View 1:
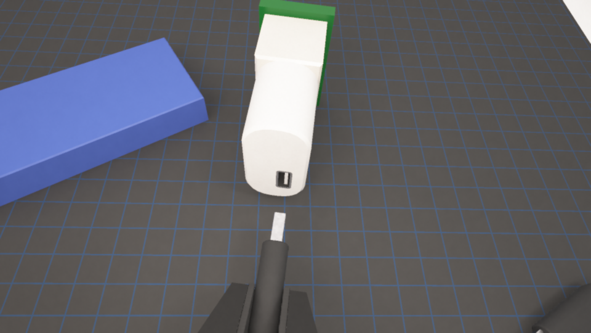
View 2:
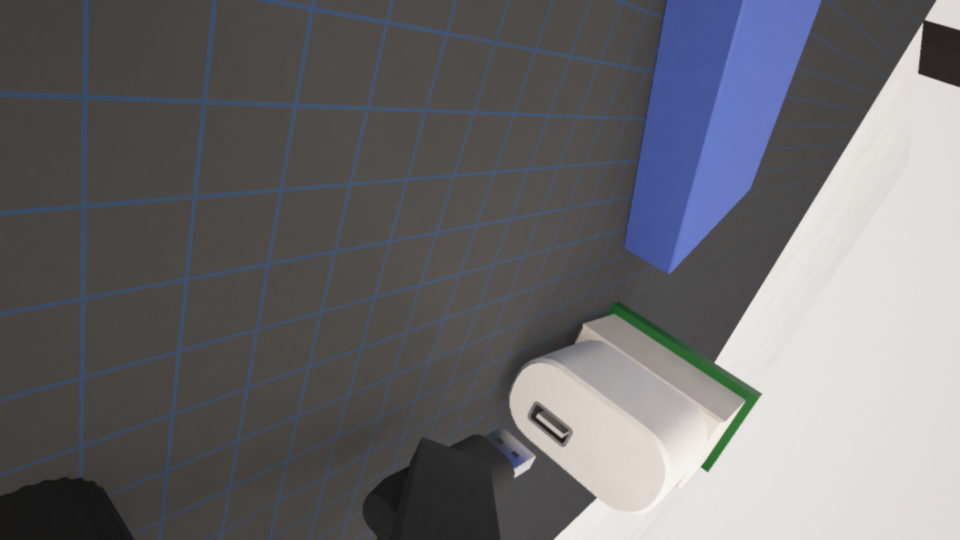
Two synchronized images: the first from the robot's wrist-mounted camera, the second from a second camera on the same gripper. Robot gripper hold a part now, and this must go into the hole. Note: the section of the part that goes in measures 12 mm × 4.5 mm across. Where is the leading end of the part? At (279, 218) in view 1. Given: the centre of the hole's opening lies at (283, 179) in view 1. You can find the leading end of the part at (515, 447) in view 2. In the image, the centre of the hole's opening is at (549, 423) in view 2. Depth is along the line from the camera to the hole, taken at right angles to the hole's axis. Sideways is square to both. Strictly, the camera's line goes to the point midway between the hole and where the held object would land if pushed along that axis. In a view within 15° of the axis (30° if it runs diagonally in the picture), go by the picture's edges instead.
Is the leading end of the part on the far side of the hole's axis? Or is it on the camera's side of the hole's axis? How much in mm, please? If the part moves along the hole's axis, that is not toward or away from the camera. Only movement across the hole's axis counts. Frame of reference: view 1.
camera's side, 1 mm

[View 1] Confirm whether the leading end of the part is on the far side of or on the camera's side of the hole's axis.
camera's side

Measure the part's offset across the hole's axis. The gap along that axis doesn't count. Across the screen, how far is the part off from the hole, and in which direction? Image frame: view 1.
1 mm to the right

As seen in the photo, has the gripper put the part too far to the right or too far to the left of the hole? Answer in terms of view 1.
It has put it too far to the right.
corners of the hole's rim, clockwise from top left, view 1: (278, 171), (290, 173), (288, 187), (277, 186)
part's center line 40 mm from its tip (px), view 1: (264, 324)
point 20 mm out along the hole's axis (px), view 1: (277, 222)
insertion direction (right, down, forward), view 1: [0.11, -0.84, 0.53]
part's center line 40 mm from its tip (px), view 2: (413, 505)
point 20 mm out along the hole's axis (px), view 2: (512, 445)
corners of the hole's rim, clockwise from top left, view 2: (536, 403), (570, 431), (562, 444), (529, 417)
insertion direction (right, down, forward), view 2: [0.59, -0.07, 0.81]
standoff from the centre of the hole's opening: 19 mm
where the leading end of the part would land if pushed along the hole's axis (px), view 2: (550, 427)
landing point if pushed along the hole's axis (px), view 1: (285, 179)
